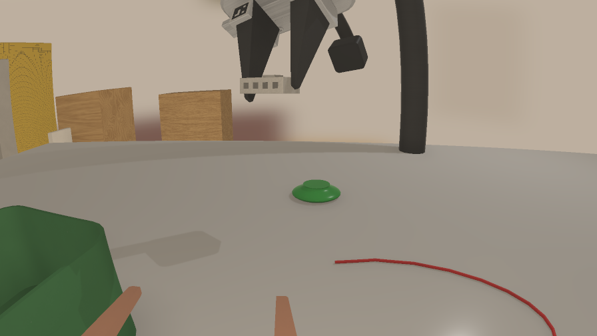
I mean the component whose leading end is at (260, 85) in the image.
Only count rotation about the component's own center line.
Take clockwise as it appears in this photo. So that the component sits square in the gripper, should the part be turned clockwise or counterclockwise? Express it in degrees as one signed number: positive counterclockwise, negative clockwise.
14.2
